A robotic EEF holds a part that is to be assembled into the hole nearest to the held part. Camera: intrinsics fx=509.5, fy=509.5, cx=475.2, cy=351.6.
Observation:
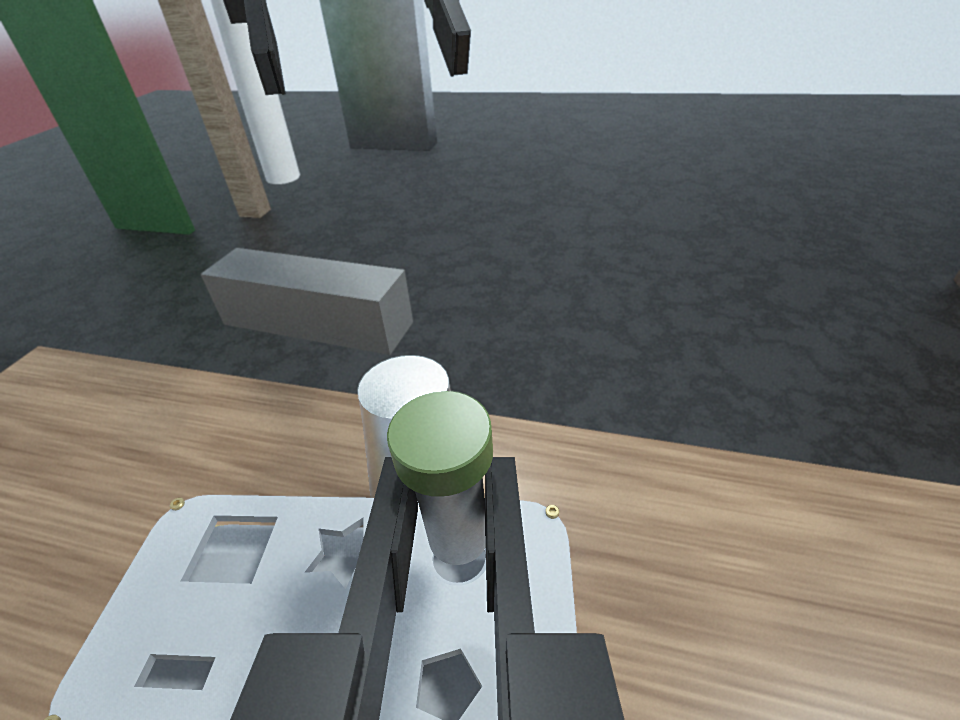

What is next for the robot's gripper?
Move the part 0.8 mm left and 13.3 mm away from the camera. Then guide it straight in.
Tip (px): [458, 535]
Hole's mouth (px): [458, 553]
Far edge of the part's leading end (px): [454, 509]
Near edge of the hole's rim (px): [462, 579]
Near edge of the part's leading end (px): [462, 564]
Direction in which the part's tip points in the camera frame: [0.07, 0.74, 0.67]
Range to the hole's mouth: 20.5 cm
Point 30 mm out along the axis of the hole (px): [451, 508]
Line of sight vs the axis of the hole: 29°
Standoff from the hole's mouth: 35.1 mm
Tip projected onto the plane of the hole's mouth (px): [466, 588]
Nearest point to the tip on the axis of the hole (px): [450, 499]
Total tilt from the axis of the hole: 2°
